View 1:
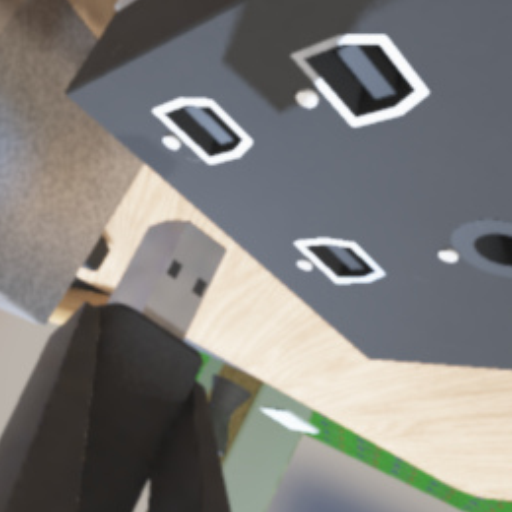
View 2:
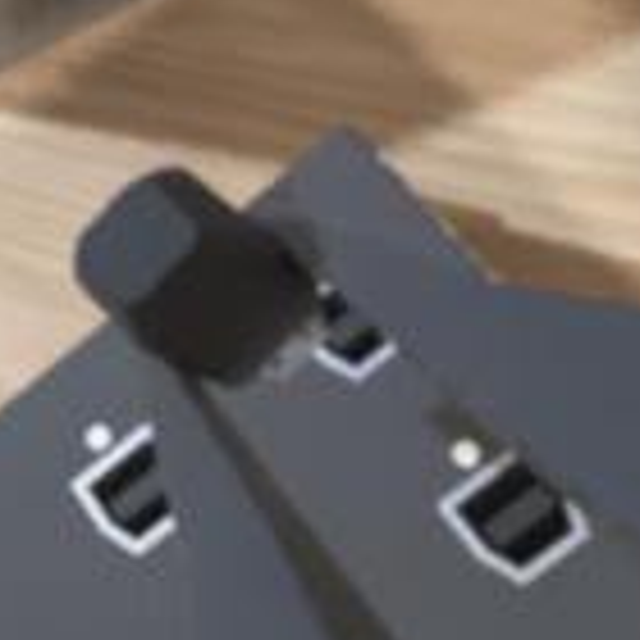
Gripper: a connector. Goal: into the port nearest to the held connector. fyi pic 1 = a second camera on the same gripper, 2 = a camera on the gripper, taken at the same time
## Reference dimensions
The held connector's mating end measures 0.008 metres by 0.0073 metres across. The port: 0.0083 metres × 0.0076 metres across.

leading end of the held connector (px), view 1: (192, 239)
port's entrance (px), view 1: (206, 129)
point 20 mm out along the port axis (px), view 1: (127, 275)
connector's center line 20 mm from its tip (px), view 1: (110, 399)
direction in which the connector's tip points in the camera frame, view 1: [0.42, -0.84, 0.35]
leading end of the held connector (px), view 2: (279, 330)
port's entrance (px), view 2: (354, 319)
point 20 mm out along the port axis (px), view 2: (298, 277)
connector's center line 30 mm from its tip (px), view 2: (166, 260)
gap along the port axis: 11.9 mm
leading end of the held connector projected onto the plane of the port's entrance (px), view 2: (314, 351)
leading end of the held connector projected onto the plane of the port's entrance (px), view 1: (234, 156)
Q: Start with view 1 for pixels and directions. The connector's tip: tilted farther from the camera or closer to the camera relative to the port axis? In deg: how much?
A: 0°
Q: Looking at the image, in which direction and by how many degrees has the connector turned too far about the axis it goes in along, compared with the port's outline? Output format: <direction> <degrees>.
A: counterclockwise 7
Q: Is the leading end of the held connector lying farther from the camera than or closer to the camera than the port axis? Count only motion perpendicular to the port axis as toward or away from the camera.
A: farther
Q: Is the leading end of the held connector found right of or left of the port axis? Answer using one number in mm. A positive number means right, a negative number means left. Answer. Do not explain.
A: +4.3
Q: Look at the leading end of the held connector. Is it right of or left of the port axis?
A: right
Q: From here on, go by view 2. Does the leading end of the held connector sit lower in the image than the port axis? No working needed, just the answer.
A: yes
